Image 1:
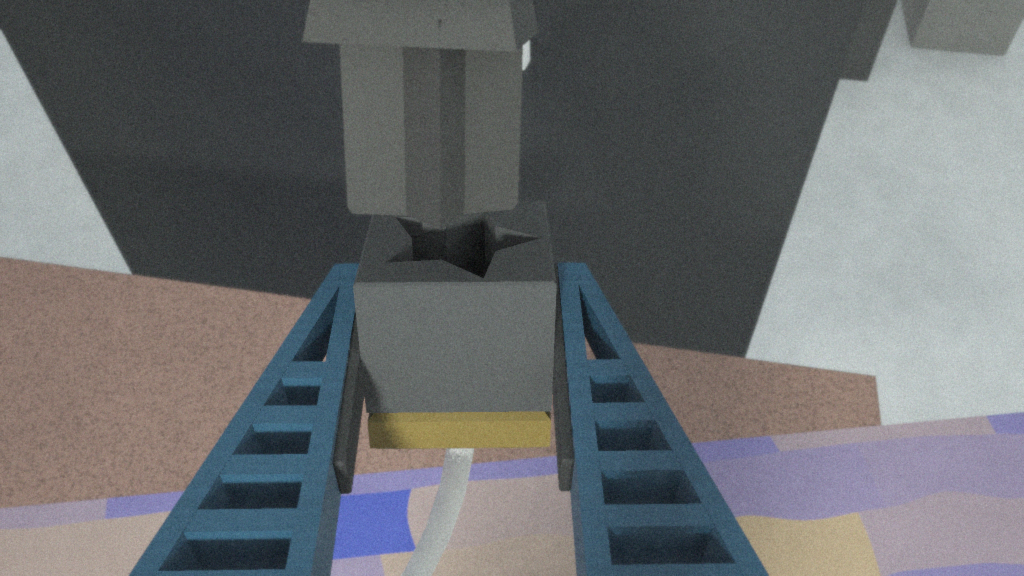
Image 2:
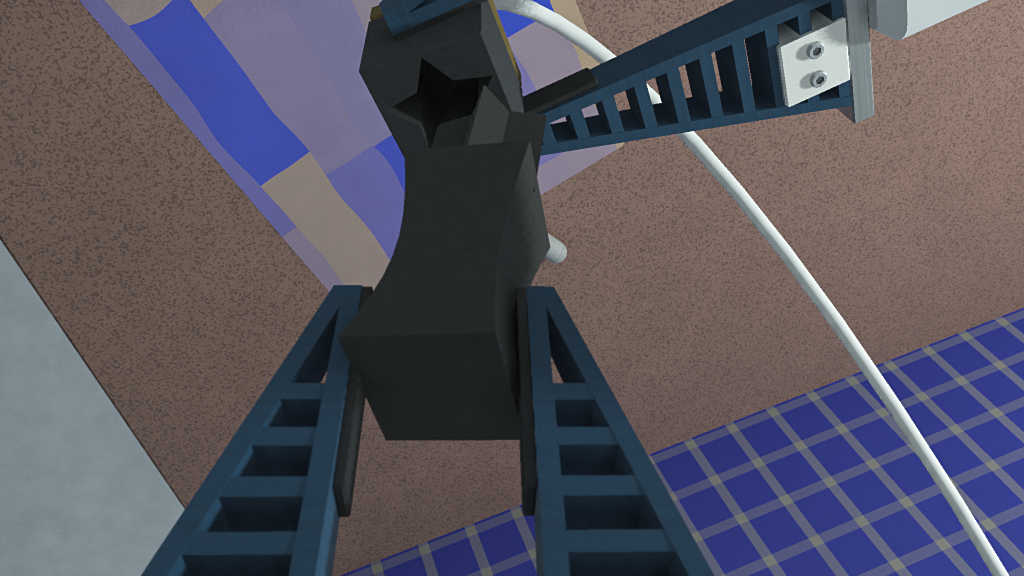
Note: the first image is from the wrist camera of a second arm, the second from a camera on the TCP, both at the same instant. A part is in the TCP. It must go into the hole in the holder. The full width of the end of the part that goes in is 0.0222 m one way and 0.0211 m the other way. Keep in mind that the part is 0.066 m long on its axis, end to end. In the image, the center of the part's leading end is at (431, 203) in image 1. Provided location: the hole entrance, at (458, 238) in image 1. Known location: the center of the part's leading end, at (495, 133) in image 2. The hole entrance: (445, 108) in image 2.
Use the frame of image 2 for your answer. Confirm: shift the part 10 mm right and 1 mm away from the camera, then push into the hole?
Not yet. That move goes the wrong way. Tilt the part's back end 9 degrees right, pivoting on its leading end. Twist it 9 degrees counterclockwise, as seen from its back end. Move the part 10 mm left and 1 mm away from the camera. Then push it straight in.
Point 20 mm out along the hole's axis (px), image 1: (454, 110)
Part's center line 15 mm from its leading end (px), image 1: (430, 91)
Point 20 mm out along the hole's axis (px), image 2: (442, 163)
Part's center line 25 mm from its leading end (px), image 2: (477, 211)
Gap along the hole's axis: 11 mm
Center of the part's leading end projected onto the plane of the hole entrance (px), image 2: (495, 105)
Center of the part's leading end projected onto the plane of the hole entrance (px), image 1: (434, 271)
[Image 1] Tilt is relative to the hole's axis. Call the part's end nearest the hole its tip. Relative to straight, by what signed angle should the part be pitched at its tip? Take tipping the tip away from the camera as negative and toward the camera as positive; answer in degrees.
-9°
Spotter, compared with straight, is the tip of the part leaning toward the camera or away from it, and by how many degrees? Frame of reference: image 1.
Toward the camera, 9°
